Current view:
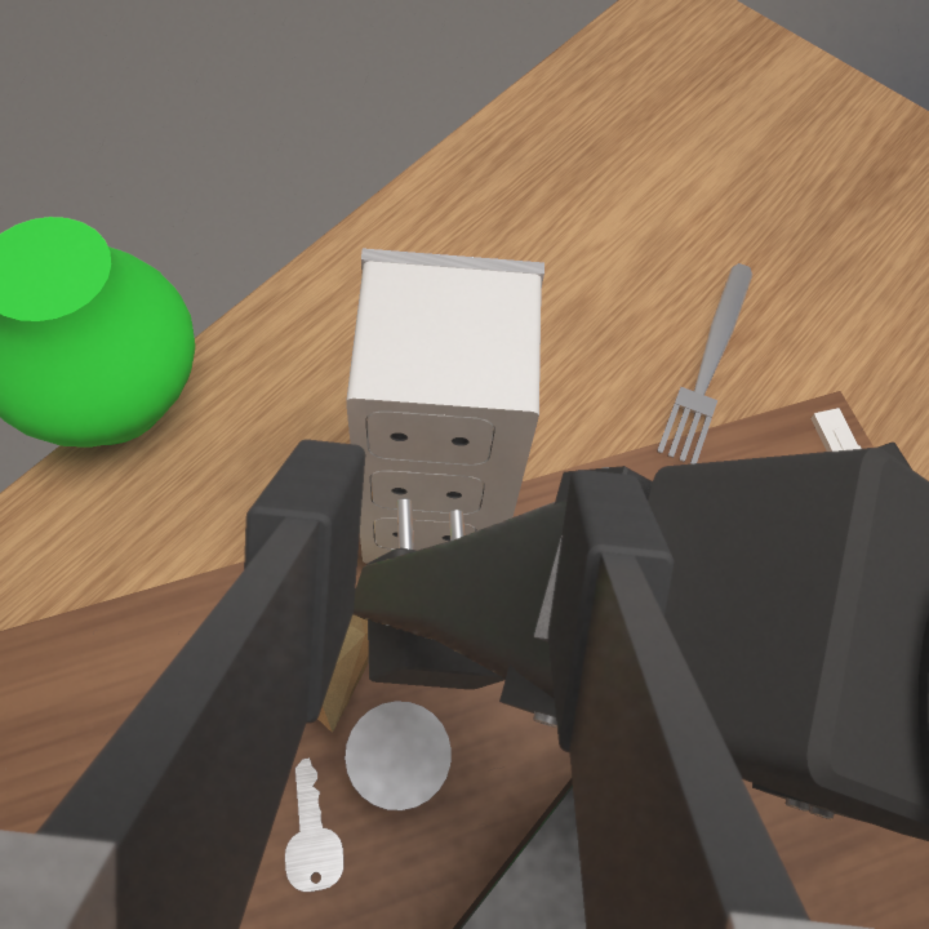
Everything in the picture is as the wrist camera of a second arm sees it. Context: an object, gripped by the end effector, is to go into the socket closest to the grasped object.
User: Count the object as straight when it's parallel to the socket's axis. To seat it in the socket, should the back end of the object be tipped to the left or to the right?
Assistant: left
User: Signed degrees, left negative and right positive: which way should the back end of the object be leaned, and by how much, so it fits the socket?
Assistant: -7°
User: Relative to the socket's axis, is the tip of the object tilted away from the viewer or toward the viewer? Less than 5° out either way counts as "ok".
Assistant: ok
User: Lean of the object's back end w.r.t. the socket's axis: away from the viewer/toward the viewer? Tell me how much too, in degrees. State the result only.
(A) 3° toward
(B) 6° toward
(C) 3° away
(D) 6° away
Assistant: C
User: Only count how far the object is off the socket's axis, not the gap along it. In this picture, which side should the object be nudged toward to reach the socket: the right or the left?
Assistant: It should be nudged toward the left.
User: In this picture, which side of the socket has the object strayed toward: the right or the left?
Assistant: It has strayed toward the right.
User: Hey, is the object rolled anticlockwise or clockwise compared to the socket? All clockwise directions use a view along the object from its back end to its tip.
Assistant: clockwise
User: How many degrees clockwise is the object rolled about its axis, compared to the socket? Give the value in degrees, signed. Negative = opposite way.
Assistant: +35
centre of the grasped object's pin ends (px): [430, 506]
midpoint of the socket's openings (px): [429, 439]
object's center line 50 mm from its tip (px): [440, 675]
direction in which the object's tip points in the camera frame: [-0.07, -0.91, 0.41]
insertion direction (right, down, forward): [0.05, -0.89, 0.45]
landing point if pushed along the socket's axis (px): [435, 436]
